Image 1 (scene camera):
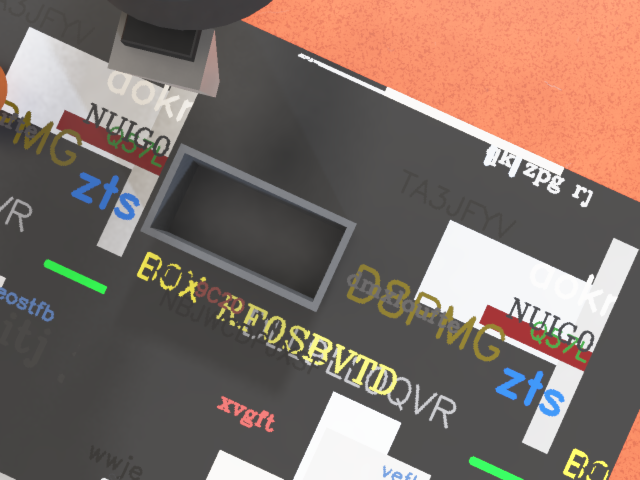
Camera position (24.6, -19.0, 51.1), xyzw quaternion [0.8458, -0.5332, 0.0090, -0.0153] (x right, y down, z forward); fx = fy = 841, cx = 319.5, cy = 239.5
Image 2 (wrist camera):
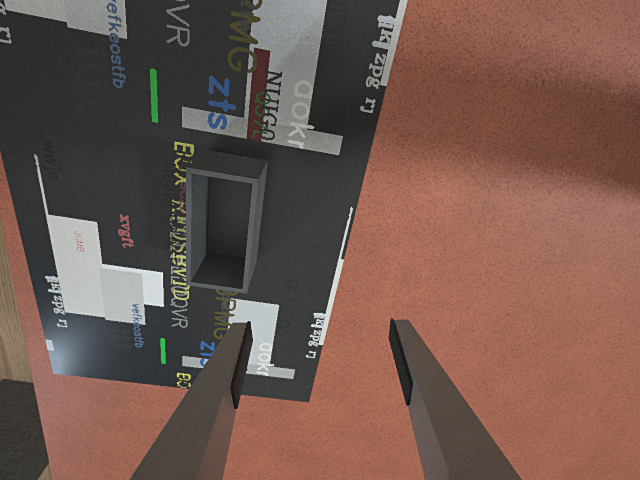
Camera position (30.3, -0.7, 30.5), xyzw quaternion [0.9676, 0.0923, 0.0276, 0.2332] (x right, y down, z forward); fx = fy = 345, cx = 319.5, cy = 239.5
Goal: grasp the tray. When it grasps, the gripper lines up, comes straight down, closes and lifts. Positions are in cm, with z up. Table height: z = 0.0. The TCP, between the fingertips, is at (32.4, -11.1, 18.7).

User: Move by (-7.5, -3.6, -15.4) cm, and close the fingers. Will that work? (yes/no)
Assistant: yes

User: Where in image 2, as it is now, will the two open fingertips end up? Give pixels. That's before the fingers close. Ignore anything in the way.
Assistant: (190, 227) and (261, 225)
